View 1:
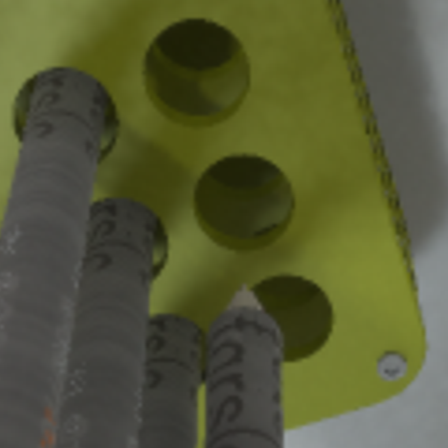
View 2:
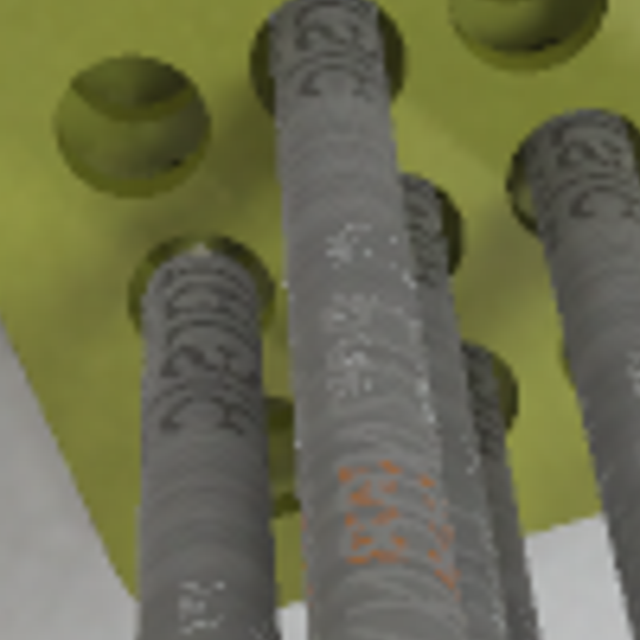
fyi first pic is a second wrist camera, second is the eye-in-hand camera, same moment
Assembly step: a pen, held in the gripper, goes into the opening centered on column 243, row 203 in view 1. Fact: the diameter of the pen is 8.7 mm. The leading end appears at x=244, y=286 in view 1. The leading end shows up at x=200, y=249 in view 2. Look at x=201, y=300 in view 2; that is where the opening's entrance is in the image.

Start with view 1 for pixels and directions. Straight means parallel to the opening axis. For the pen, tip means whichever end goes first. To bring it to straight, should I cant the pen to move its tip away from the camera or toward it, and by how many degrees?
Tip away from the camera, 5°
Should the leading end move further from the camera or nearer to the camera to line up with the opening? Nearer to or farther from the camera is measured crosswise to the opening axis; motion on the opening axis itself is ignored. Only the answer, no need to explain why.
nearer
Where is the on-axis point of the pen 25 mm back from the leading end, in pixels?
x=244, y=411
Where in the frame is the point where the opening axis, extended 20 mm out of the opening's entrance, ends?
x=244, y=281
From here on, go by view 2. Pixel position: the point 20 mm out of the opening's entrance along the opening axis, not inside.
x=202, y=424
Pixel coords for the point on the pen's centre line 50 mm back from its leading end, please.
x=206, y=549
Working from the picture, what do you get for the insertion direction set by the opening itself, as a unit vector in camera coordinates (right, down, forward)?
[-0.02, -0.59, 0.81]
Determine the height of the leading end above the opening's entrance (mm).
6.0 mm
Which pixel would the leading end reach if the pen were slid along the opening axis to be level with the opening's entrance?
x=199, y=215
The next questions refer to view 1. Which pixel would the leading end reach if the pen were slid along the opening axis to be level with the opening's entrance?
x=244, y=263
